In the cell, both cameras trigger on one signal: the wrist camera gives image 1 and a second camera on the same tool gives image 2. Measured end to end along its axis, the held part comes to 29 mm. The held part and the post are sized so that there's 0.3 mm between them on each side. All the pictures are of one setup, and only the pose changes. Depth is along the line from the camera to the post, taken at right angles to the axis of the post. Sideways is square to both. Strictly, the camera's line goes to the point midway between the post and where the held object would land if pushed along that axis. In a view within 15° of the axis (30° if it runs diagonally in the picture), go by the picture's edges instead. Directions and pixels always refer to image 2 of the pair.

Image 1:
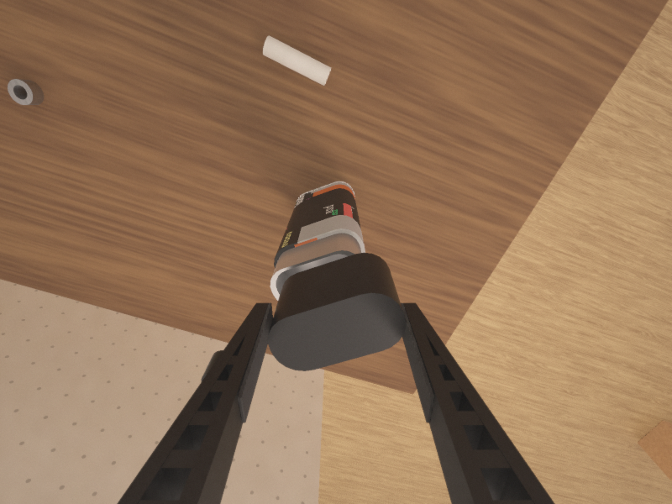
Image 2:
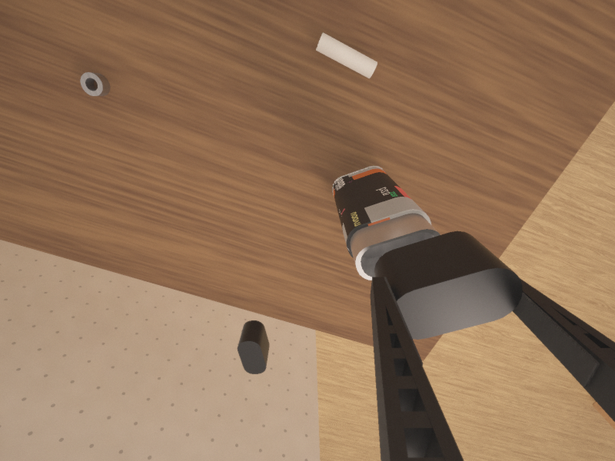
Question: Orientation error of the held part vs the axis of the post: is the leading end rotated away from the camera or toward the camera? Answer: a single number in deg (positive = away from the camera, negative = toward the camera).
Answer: 0

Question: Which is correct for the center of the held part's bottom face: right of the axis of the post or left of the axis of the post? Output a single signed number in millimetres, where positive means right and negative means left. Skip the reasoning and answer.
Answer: 8.2

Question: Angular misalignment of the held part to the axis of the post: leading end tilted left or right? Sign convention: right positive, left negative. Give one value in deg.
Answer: 0

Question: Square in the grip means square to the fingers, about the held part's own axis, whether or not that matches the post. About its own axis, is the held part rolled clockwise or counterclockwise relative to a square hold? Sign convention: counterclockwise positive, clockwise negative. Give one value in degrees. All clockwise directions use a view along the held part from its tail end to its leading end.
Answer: 20

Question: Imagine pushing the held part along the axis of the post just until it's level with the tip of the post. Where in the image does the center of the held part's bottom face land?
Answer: (417, 251)

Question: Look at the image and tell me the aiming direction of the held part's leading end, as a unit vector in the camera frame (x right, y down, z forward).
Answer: [0.00, -0.42, 0.91]

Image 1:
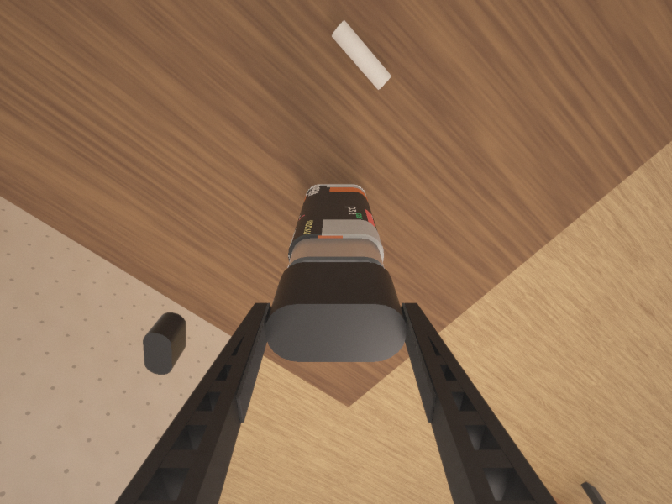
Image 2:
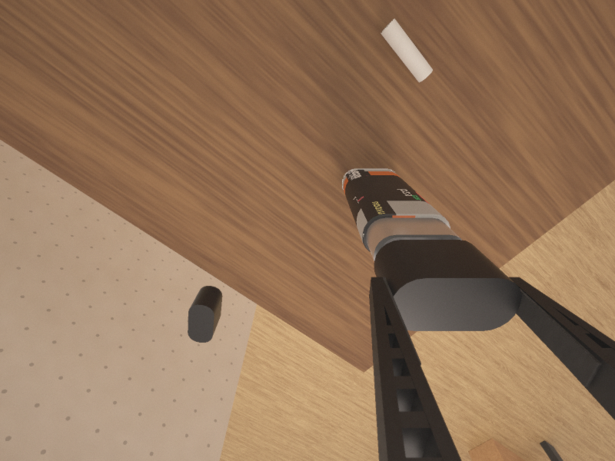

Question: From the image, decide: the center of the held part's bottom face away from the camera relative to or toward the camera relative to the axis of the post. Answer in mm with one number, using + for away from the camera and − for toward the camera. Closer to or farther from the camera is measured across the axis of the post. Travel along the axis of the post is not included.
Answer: 0.0

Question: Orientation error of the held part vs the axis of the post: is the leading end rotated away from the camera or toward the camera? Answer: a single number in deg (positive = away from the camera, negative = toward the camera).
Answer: 0

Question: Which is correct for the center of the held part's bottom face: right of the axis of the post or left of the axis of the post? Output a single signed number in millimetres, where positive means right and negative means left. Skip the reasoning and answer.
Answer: 0.0

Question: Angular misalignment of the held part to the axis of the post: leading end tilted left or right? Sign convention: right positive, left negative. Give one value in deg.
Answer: 0

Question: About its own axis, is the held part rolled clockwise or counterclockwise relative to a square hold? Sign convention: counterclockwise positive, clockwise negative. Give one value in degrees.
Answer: 0

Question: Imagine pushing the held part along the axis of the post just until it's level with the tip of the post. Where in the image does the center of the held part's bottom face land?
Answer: (419, 254)

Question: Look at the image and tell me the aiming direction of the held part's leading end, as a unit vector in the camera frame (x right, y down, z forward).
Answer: [0.00, -0.42, 0.91]
